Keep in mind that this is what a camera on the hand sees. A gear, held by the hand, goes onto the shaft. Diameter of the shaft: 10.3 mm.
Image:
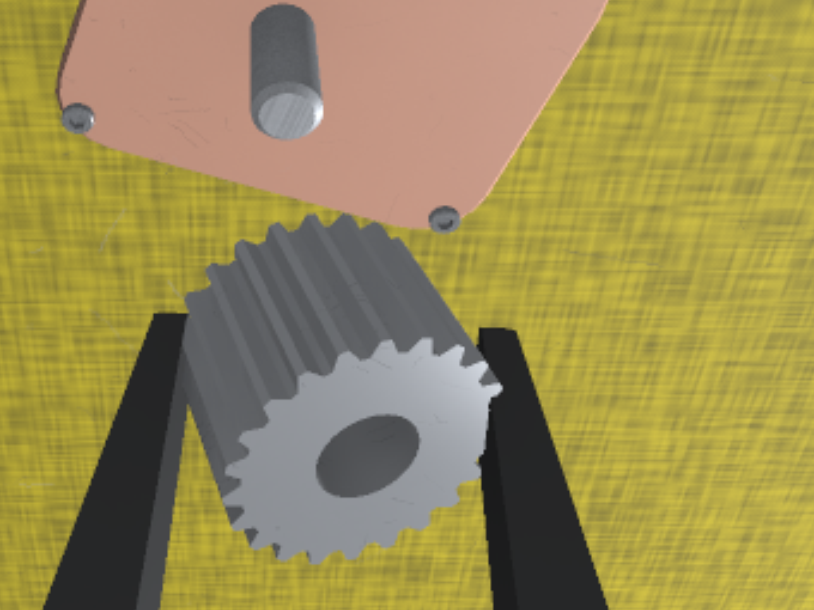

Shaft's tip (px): x=287, y=116
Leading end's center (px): x=299, y=321
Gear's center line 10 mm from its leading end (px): x=331, y=384
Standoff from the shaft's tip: 38.7 mm
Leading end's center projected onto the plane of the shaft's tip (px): x=287, y=112
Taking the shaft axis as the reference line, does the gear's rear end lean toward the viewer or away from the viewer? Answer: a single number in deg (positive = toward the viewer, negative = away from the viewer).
4.2
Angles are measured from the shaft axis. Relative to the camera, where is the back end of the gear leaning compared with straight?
Toward the camera
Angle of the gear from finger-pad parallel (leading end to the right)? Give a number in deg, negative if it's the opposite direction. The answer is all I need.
-22.0
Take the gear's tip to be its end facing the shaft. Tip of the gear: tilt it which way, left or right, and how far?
17.4° to the right
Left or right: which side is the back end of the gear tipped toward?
Right
